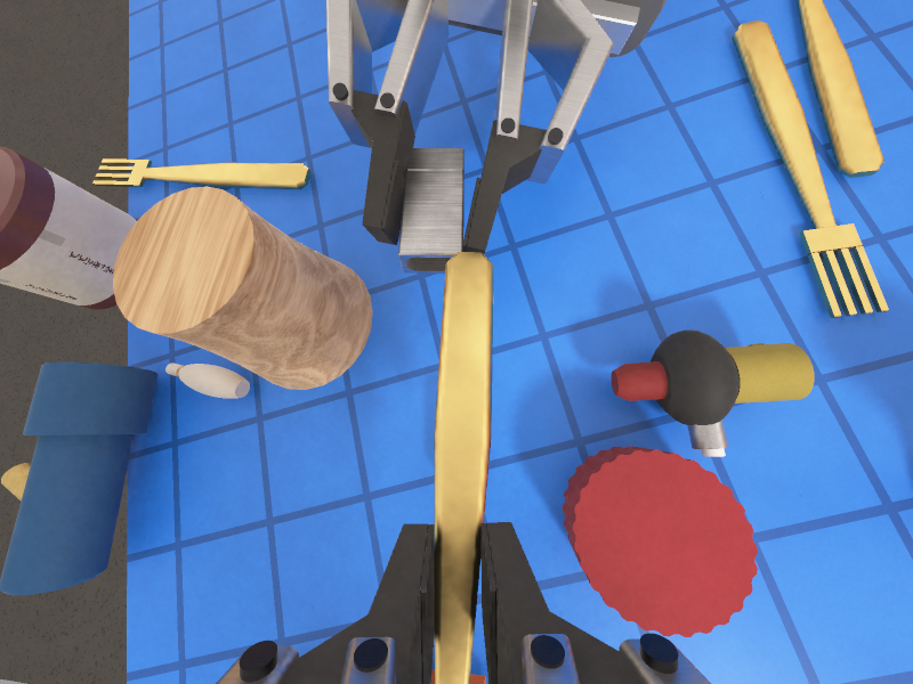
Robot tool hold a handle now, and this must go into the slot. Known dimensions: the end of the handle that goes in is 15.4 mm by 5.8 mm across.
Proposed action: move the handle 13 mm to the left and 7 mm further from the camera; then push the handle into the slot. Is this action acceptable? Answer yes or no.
Yes. It's already straight, so go ahead.
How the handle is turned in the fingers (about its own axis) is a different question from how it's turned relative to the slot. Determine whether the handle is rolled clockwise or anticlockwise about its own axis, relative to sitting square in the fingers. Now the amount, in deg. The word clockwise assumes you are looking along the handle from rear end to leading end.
anticlockwise, 0.1°
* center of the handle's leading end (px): (470, 255)
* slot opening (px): (431, 264)
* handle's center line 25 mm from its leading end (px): (467, 326)
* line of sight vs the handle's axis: 55.7°
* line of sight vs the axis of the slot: 56.3°
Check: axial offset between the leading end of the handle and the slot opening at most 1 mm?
yes
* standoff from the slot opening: 0 mm
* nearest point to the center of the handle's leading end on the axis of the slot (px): (431, 265)
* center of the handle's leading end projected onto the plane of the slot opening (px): (470, 254)
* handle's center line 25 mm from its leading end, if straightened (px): (469, 325)
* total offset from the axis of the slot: 14 mm
